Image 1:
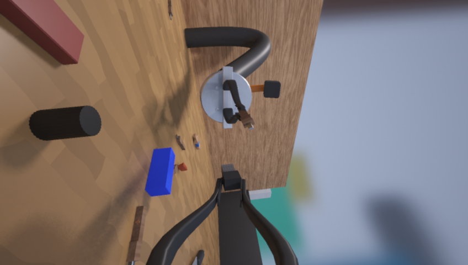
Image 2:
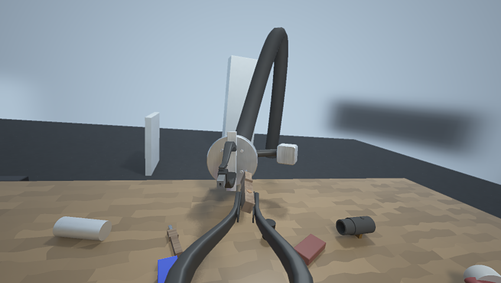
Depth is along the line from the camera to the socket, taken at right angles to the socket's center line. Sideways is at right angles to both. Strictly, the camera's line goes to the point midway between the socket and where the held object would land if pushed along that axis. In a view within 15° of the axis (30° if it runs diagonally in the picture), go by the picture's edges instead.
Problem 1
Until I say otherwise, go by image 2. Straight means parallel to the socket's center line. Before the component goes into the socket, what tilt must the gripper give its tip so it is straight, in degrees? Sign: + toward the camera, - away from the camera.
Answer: +6°

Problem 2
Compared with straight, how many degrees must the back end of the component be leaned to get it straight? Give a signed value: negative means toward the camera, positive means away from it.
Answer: +6°

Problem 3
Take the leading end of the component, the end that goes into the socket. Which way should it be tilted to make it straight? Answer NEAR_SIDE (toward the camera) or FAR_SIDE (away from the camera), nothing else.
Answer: NEAR_SIDE

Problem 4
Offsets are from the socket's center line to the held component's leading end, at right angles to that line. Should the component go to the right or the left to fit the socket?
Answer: It should go to the left.

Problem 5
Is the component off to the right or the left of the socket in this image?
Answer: The right

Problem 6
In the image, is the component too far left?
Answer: No

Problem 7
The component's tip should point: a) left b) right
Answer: b

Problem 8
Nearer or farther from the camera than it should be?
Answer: nearer

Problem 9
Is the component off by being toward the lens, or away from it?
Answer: Toward the lens, 32.8 mm.

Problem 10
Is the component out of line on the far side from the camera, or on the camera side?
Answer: On the camera side, 32.8 mm.
